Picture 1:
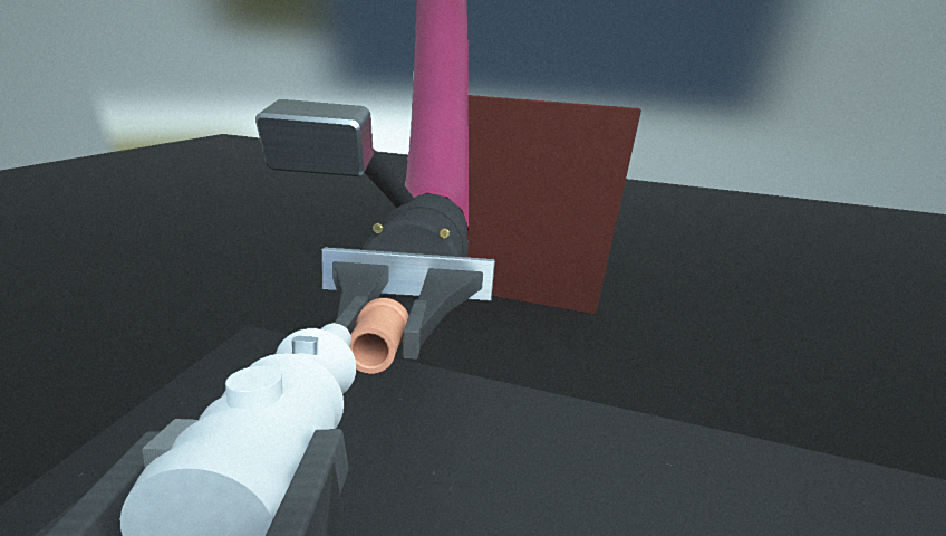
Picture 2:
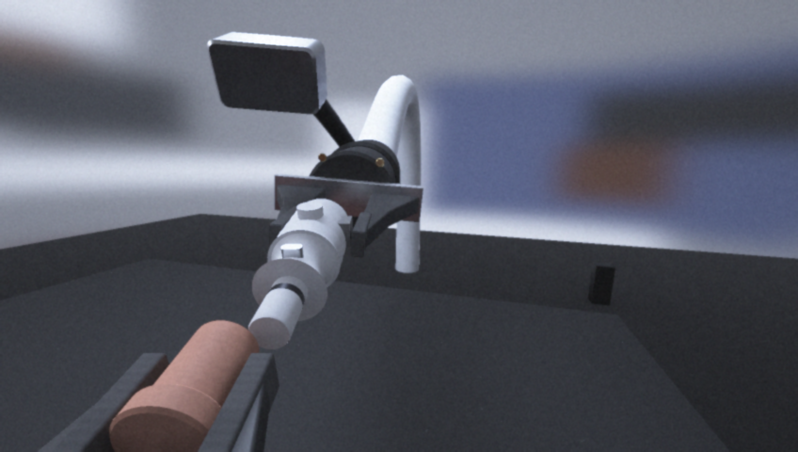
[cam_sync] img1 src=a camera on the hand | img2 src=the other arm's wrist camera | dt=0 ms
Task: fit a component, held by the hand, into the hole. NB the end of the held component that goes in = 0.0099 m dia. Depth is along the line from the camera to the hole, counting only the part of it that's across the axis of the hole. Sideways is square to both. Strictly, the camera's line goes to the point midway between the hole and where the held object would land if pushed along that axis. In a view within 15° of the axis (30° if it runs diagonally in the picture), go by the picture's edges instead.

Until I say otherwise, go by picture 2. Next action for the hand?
Move the component 6.8 mm left and 8.6 mm farther from the camera. Then push it straight in.
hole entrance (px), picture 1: (369, 351)
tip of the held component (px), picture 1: (335, 338)
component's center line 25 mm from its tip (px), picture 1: (304, 381)
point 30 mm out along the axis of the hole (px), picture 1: (341, 408)
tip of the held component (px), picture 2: (269, 333)
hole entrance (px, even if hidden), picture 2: (226, 346)
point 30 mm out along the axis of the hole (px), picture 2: (270, 279)
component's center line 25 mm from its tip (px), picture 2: (296, 276)
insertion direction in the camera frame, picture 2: [0.00, 0.39, -0.92]
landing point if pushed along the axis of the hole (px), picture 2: (268, 334)
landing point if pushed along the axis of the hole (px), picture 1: (335, 337)
